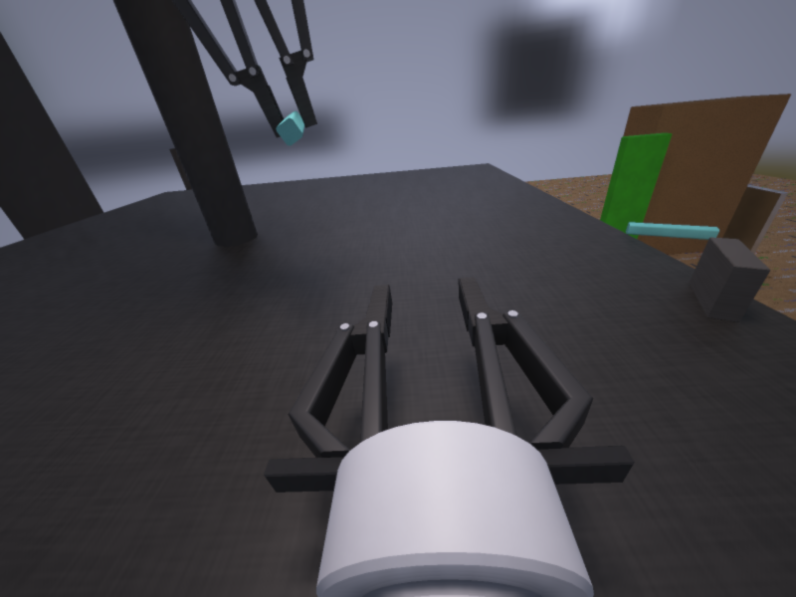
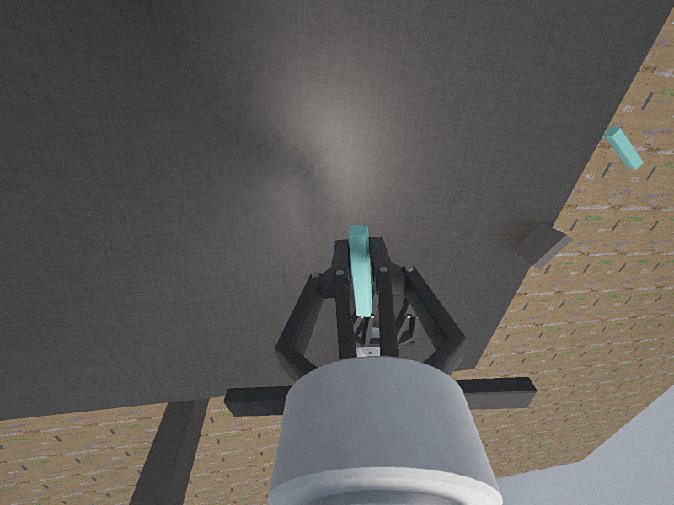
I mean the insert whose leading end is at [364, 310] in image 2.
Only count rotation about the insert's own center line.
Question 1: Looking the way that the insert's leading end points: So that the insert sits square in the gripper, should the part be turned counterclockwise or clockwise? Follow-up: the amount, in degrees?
Counterclockwise, 15°
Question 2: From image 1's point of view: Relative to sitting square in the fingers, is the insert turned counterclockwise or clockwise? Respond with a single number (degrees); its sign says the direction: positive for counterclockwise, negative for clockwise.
15
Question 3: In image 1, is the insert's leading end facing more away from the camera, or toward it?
Toward
